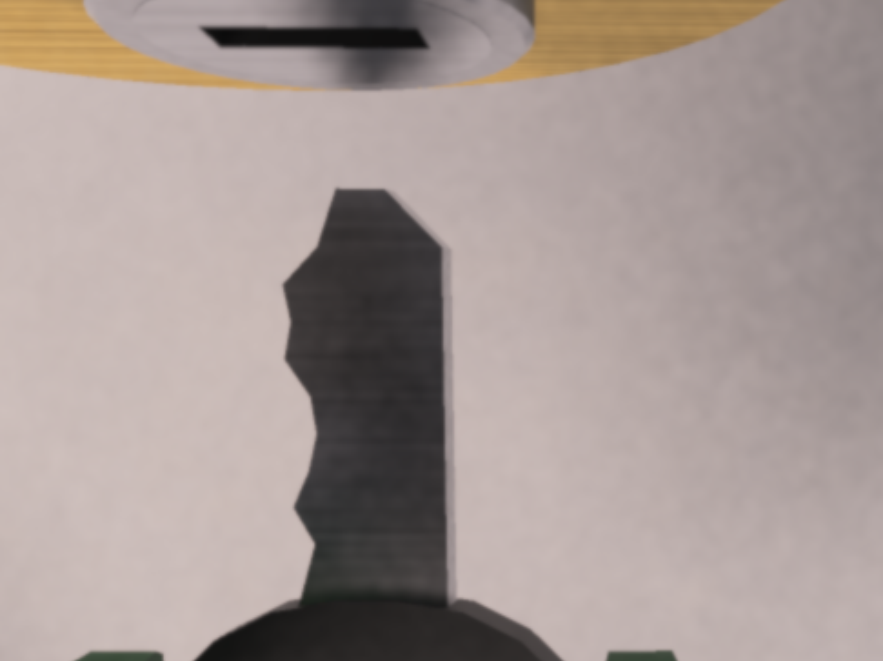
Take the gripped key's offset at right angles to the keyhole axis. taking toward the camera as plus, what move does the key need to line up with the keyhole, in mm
+17.9 mm

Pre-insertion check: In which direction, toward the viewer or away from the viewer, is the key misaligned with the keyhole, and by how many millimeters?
Away from the viewer, 17.9 mm

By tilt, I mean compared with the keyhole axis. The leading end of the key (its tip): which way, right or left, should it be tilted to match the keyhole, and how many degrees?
Right, 2°

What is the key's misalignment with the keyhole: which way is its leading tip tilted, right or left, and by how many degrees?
Left, 2 degrees

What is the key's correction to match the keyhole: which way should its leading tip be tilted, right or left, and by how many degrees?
Right, 2 degrees

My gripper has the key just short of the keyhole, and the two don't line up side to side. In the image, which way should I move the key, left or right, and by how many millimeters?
Left, 2.3 mm

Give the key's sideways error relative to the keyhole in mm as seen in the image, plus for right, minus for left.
+2.3 mm

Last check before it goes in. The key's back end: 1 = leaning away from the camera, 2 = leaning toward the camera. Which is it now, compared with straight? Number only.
1
